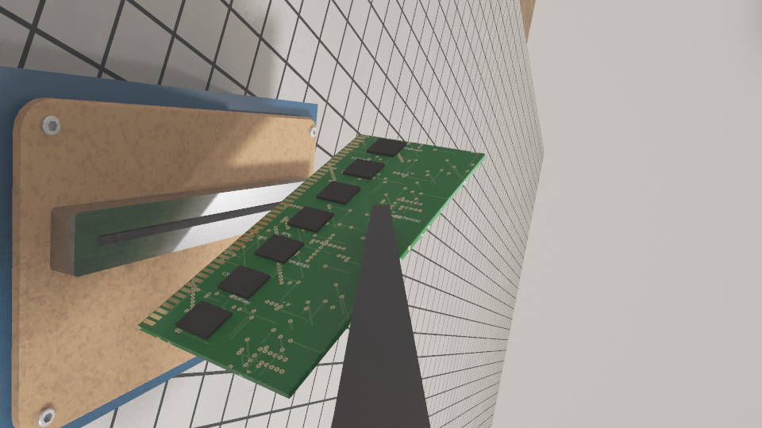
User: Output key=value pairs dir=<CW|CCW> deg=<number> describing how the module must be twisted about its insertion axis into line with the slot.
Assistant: dir=CW deg=29
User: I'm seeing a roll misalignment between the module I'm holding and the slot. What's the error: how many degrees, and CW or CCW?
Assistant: 29° CCW
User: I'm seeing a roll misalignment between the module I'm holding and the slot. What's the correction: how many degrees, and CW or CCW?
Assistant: 29° CW
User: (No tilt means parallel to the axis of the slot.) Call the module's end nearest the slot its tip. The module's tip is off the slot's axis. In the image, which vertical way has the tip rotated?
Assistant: Up
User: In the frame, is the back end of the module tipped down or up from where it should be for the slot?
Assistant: down
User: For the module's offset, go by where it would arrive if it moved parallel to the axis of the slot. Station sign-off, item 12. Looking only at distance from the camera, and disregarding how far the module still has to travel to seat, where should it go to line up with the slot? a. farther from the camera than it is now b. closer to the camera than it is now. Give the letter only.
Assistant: b
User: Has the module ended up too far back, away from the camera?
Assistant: Yes
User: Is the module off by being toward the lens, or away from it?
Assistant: Away from the lens, 1.2 mm.
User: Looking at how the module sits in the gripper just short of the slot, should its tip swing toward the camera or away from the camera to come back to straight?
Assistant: Its tip should swing 10° toward the camera.
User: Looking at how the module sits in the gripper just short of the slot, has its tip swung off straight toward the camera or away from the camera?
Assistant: Its tip has swung 10° away from the camera.
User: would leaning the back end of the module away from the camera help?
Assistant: yes
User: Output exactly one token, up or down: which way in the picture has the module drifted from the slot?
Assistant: up
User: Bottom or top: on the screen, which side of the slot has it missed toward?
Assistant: top
